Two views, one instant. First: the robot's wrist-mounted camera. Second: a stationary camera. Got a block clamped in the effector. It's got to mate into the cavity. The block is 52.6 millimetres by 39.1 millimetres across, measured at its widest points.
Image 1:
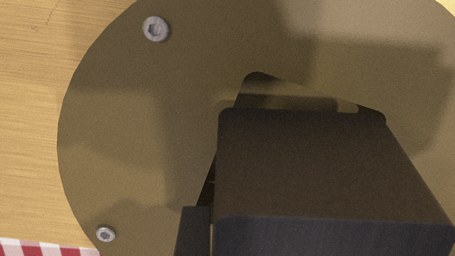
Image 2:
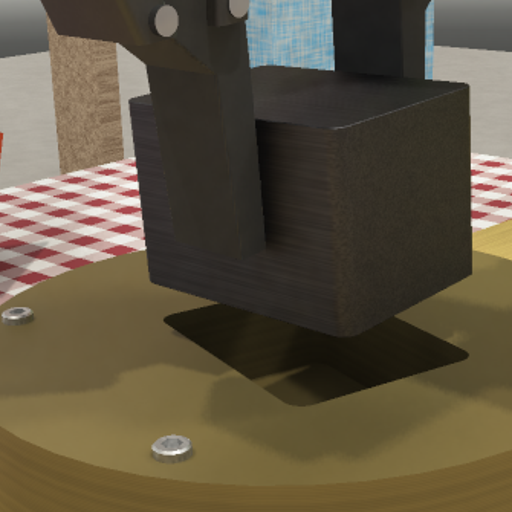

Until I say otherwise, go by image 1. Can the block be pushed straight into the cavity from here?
Not yet. Swing the block's rear end 3° left, pivoting on its leading end. Roll it 15° clockwise, as seen from its rear end. Shift the block 0.9 mm left and 0.6 mm to the far side. Then slide it straight in.
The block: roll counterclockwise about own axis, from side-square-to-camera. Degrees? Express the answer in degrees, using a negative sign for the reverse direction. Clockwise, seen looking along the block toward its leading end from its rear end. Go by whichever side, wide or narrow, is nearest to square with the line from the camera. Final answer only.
-16
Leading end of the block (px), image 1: (288, 197)
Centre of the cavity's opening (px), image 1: (282, 171)
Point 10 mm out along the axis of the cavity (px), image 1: (284, 193)
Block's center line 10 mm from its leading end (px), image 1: (293, 224)
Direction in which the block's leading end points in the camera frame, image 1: [0.01, -0.51, 0.86]
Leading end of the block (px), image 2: (308, 276)
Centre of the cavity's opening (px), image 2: (308, 335)
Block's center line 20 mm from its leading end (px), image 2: (301, 177)
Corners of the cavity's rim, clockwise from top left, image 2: (156, 317), (319, 280), (477, 356), (295, 410)
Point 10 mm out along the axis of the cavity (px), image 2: (308, 288)
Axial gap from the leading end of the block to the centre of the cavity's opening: 12.9 mm
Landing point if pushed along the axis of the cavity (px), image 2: (309, 338)
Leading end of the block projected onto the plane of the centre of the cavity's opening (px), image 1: (285, 169)
